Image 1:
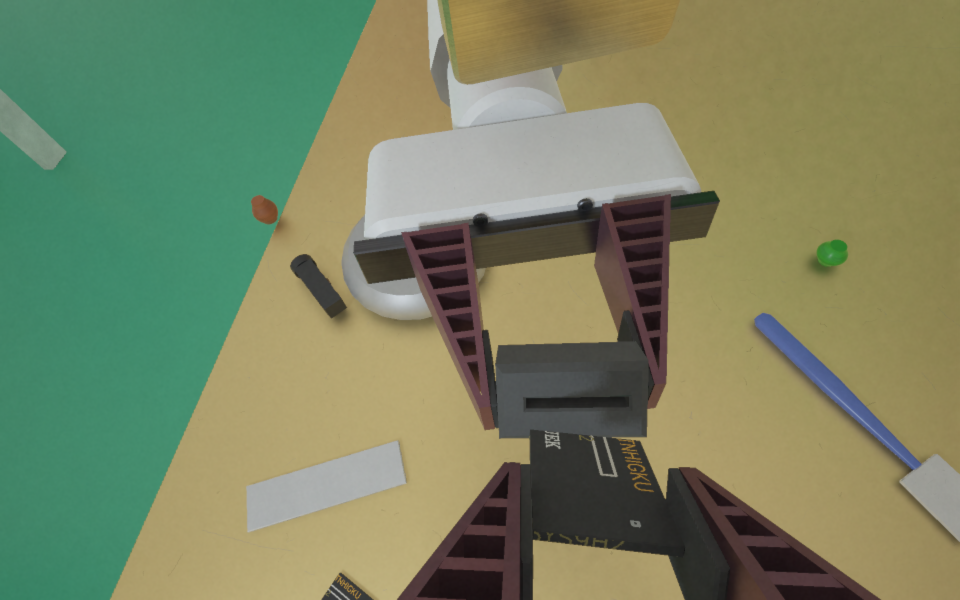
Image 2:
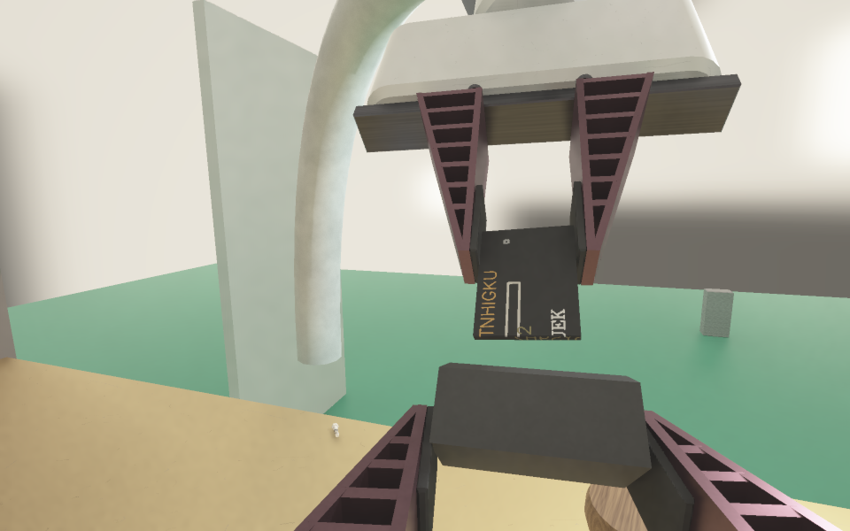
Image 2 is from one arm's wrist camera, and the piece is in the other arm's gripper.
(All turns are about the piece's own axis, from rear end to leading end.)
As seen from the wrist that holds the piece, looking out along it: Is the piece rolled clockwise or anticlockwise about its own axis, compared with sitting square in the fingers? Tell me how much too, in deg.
5 deg clockwise

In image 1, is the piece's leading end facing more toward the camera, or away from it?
away
